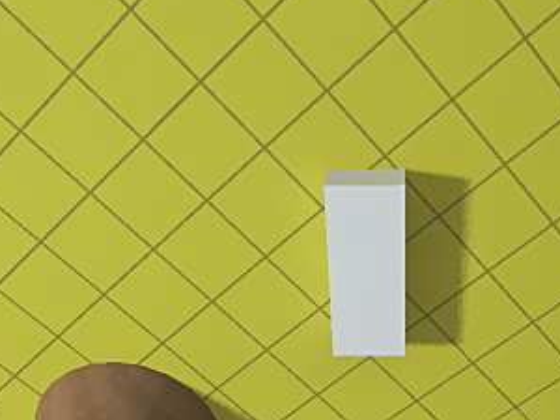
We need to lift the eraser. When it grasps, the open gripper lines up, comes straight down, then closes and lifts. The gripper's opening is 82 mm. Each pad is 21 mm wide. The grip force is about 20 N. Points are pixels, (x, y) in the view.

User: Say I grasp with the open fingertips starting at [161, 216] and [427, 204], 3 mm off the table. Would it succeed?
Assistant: Yes.
